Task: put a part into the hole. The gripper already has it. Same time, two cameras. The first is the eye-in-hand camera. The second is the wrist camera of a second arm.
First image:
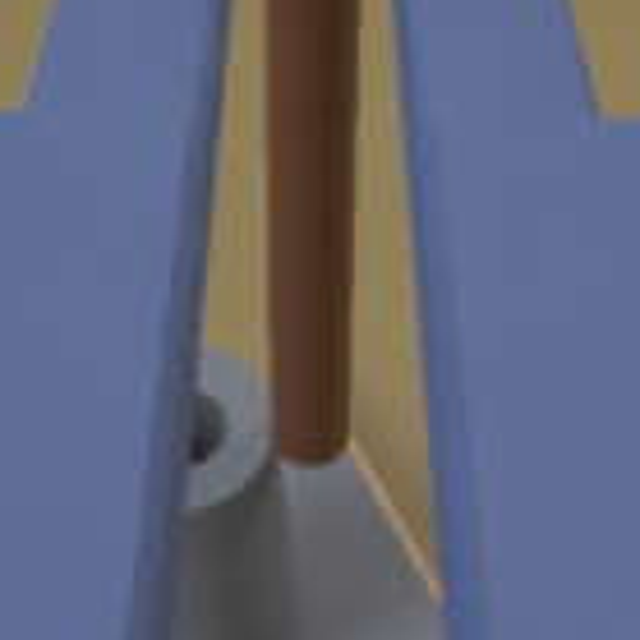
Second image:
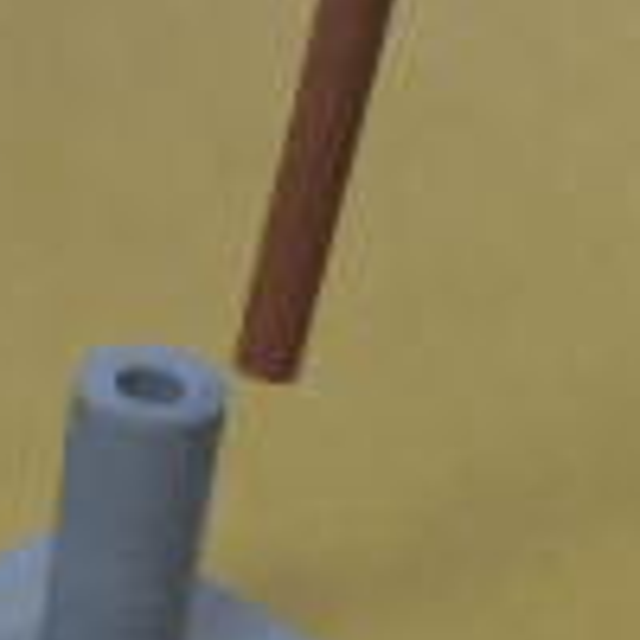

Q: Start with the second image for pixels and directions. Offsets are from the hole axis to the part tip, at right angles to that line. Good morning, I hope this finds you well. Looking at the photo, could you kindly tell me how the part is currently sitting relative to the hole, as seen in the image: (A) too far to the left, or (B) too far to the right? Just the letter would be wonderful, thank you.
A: B
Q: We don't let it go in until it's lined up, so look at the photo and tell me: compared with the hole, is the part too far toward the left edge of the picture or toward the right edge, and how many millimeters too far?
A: Toward the right edge, 16.4 mm
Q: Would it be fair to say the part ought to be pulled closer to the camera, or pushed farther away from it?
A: pulled
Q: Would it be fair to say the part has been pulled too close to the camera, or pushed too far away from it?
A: pushed
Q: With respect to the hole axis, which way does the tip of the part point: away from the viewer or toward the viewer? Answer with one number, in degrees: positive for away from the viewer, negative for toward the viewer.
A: -3
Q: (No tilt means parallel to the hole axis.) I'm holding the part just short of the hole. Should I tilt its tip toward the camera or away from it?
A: Away from the camera.
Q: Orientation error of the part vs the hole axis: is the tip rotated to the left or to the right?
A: Left
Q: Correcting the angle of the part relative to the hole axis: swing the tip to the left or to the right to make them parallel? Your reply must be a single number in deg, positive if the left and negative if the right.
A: -3
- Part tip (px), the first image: (309, 431)
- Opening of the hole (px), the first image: (184, 425)
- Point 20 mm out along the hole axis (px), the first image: (166, 328)
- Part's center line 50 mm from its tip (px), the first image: (311, 154)
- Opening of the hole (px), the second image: (151, 382)
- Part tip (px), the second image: (265, 367)
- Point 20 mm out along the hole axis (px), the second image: (169, 260)
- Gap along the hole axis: 3.4 mm
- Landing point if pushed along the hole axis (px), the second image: (261, 387)
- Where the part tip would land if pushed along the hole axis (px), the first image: (311, 447)
